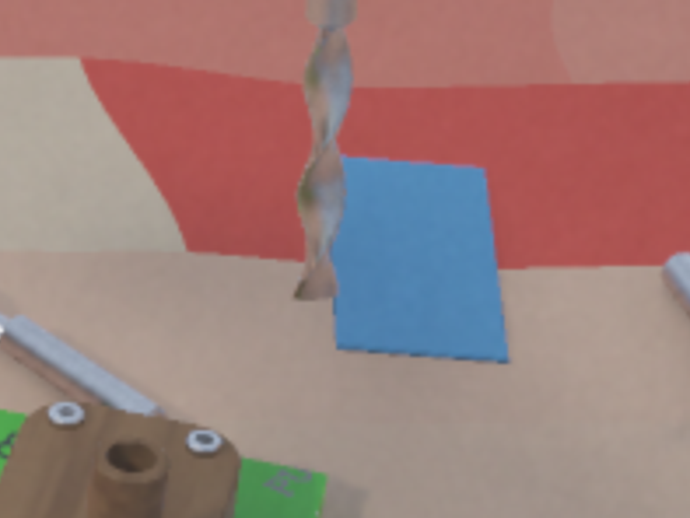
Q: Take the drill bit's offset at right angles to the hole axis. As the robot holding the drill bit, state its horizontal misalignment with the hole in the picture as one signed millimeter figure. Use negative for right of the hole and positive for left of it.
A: -20 mm
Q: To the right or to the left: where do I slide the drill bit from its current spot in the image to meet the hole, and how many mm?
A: To the left, 20 mm
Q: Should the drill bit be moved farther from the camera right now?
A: No
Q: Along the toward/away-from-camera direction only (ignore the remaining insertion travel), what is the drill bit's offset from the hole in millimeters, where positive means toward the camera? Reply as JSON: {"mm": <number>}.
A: {"mm": -20}
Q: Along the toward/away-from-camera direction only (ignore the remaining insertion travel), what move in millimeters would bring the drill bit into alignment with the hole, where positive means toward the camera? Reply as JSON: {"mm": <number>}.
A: {"mm": 20}
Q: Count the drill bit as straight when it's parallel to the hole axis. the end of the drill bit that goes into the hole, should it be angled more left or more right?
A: left
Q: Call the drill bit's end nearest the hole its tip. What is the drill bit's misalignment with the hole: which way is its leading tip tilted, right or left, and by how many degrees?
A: Right, 5 degrees
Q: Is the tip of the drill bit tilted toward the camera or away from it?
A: toward
